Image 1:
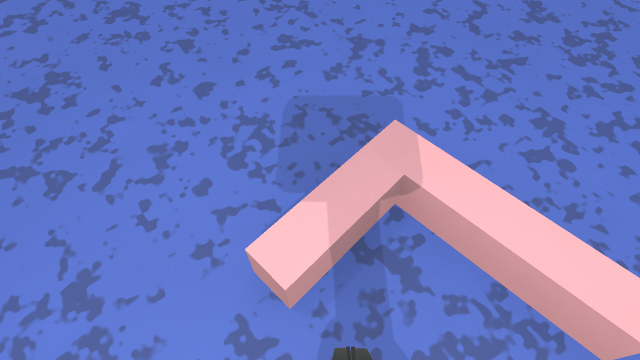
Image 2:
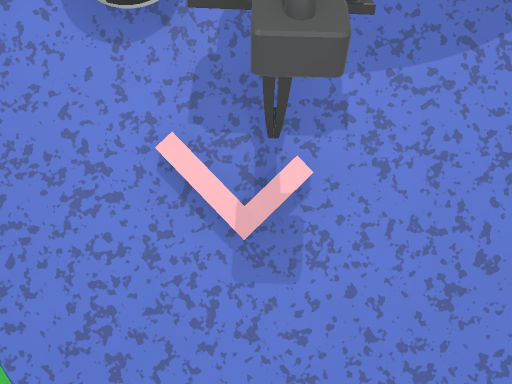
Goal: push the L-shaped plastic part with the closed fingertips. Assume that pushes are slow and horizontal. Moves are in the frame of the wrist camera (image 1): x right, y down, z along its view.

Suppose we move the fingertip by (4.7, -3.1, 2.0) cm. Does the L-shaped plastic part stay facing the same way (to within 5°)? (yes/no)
no
